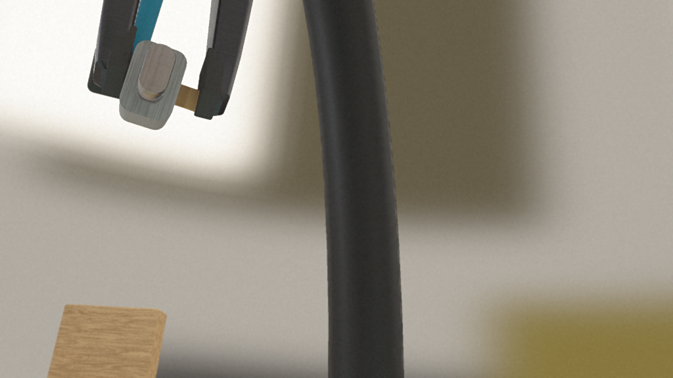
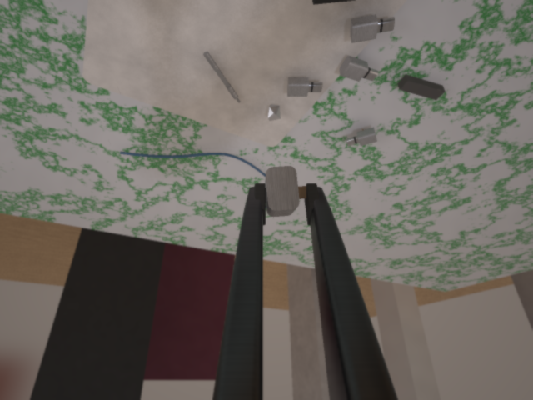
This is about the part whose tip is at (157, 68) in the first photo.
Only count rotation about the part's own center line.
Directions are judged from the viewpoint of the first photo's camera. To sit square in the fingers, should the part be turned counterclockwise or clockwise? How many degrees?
Counterclockwise, 5°
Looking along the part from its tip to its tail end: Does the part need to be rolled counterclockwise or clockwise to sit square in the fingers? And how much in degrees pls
Counterclockwise, 5°
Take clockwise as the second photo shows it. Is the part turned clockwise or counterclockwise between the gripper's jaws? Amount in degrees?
Counterclockwise, 5°
